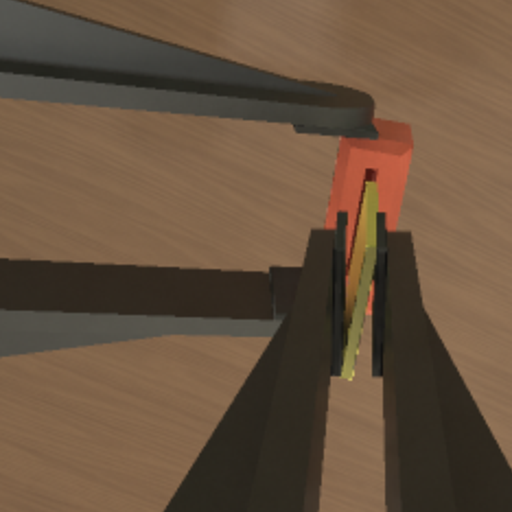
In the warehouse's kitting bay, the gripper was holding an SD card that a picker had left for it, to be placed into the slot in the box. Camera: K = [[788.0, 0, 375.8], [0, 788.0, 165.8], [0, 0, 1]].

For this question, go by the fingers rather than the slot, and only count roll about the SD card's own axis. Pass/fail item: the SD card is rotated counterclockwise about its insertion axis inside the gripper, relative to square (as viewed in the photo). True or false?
False
